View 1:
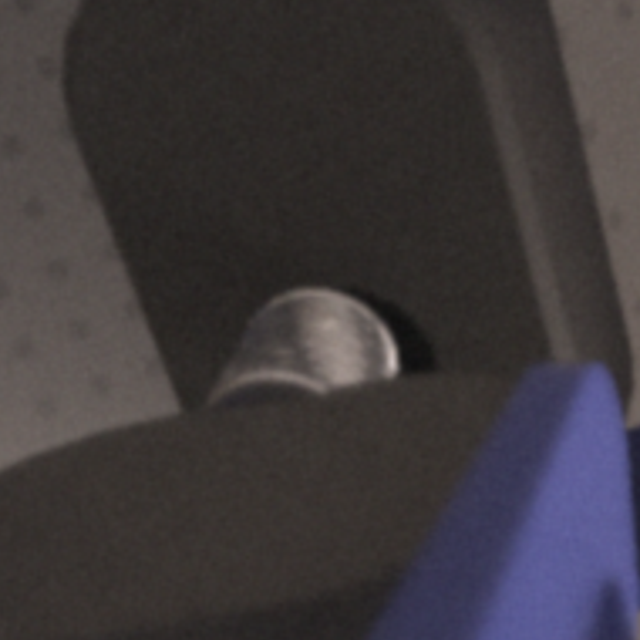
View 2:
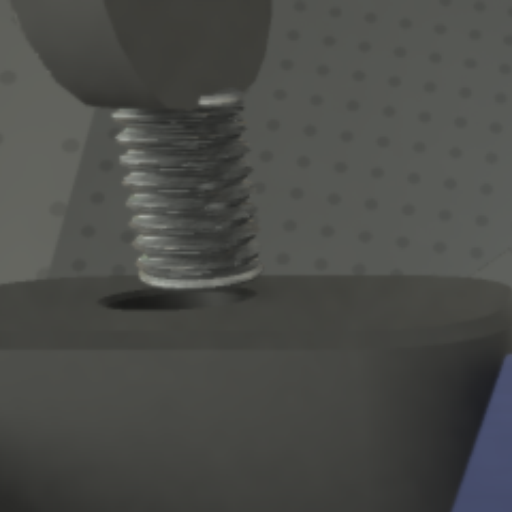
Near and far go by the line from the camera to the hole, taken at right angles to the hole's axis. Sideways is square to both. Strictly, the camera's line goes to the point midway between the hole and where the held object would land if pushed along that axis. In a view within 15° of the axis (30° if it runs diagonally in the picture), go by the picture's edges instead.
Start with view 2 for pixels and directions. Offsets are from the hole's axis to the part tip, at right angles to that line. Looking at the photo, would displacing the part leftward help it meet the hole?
Yes
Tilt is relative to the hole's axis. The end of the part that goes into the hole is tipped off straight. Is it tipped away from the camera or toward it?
away
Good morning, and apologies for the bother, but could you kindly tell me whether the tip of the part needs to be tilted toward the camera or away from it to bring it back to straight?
Toward
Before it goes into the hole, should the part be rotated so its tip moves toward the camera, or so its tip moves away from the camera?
It should be rotated so its tip moves toward the camera.
